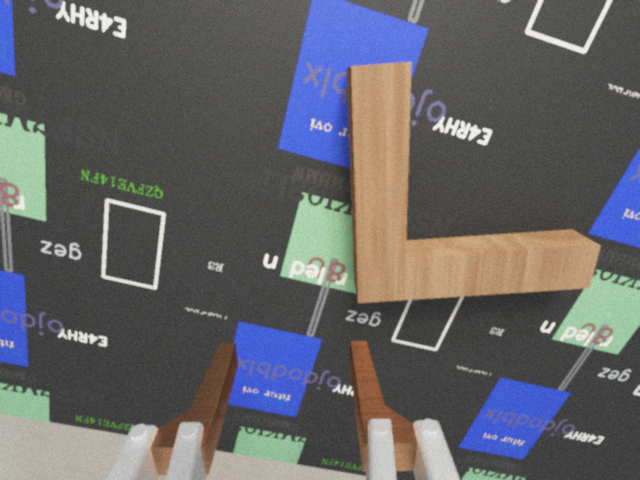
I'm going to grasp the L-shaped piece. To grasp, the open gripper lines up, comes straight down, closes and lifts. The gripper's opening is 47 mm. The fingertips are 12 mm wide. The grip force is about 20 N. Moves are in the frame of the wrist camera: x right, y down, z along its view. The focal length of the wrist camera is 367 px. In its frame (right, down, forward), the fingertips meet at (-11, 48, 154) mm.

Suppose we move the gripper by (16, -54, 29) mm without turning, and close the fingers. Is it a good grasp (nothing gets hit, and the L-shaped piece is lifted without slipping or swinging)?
No.
